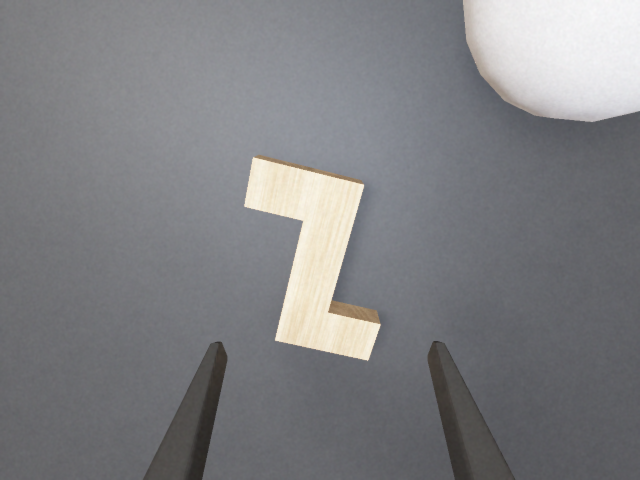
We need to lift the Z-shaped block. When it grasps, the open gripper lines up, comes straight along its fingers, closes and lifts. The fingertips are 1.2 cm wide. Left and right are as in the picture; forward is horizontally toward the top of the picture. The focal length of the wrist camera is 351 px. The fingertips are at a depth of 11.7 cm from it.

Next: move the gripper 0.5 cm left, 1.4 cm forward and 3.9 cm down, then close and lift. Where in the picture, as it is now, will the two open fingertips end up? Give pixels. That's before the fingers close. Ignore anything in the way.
(235, 265) and (395, 264)

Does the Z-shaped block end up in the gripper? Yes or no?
Yes

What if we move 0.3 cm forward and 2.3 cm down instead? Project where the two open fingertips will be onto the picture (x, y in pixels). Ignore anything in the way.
(239, 307) and (414, 307)
